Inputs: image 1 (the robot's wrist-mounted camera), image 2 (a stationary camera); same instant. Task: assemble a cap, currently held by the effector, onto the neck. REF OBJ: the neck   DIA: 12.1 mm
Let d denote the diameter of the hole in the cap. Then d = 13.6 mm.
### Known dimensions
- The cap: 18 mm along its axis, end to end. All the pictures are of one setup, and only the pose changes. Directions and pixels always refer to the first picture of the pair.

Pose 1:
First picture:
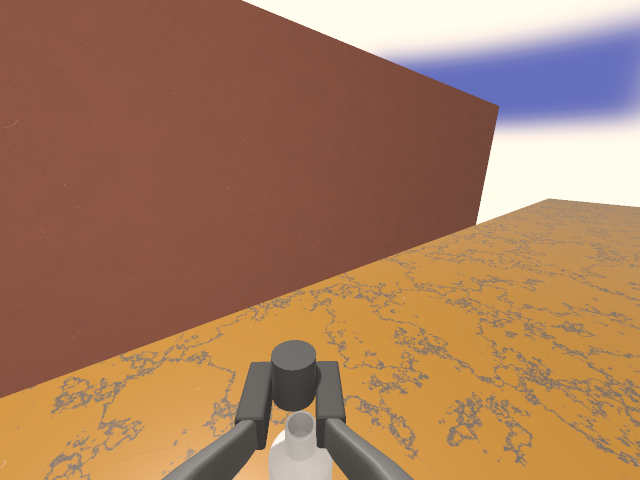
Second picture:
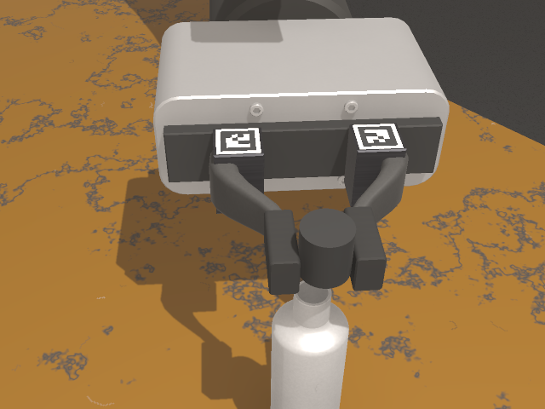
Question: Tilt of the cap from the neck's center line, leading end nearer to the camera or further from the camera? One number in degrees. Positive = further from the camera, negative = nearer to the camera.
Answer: -2

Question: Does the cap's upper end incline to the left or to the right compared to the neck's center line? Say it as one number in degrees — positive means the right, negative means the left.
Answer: 0
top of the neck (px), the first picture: [300, 424]
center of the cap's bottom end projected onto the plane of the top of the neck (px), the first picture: [294, 418]
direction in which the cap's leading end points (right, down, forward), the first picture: [-0.02, 0.97, 0.25]

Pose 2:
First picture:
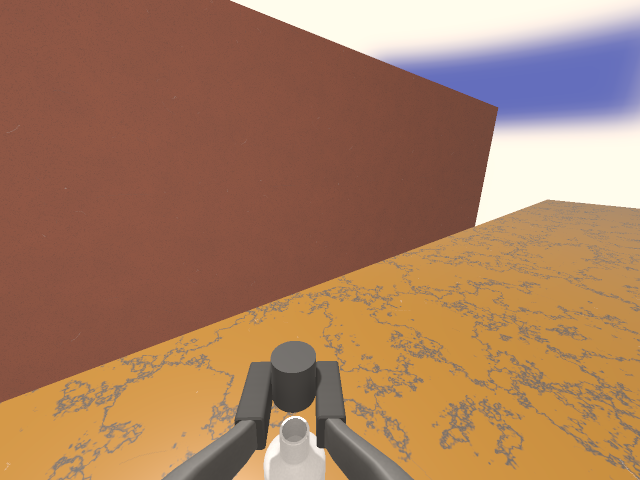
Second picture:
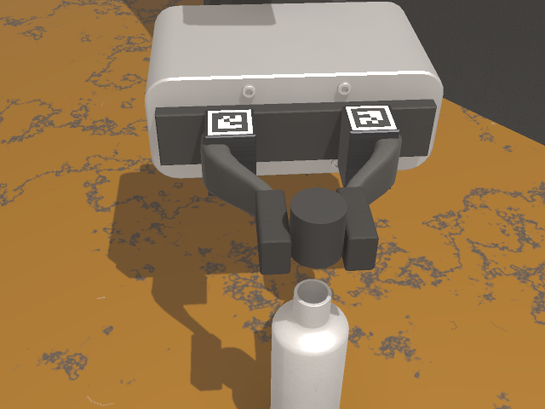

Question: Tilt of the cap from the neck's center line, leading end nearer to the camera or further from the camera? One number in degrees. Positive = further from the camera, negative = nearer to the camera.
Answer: 0

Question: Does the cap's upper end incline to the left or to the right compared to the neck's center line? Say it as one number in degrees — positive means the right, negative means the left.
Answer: 0
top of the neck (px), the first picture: [294, 429]
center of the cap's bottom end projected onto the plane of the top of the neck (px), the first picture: [294, 429]
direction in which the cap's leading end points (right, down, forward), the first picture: [-0.02, 0.96, 0.29]

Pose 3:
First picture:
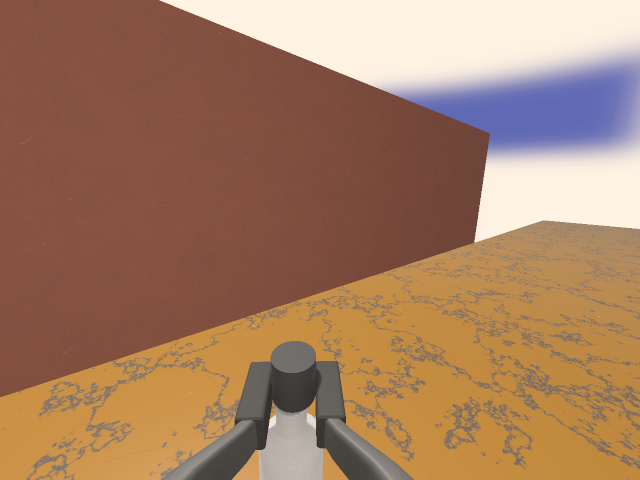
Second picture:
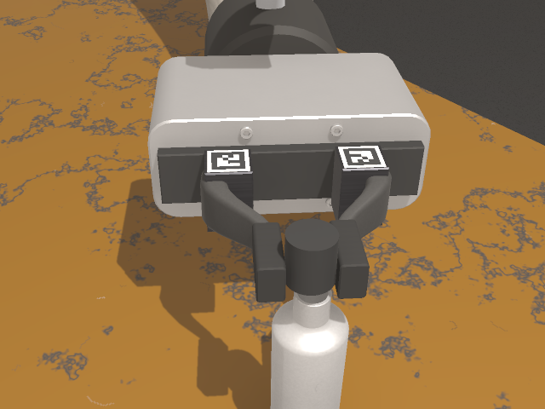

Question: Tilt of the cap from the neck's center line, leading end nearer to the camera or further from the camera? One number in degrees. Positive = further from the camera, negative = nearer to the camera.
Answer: 5

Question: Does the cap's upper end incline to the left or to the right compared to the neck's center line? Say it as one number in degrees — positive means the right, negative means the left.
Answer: -1
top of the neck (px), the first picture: [291, 402]
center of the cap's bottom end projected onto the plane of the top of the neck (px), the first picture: [294, 404]
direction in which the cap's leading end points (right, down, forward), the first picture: [-0.02, 0.96, 0.29]

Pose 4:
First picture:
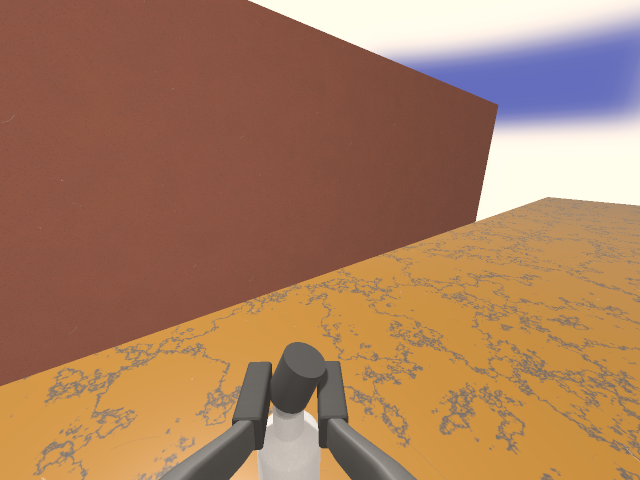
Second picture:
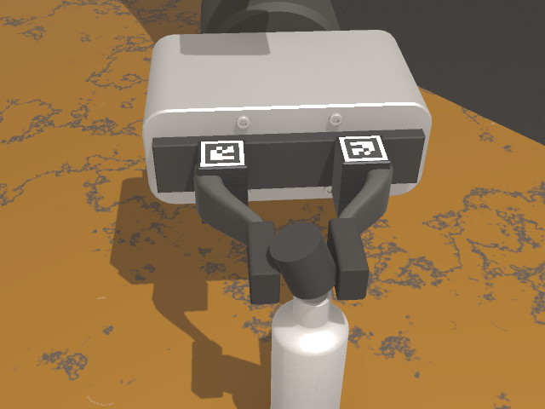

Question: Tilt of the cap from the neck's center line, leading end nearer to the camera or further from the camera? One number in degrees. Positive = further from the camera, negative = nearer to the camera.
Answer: 4

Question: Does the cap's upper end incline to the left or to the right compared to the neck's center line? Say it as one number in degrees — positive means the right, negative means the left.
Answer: 21
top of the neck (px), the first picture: [288, 405]
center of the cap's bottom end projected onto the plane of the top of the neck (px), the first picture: [288, 405]
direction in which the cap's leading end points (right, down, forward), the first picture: [-0.38, 0.88, 0.28]
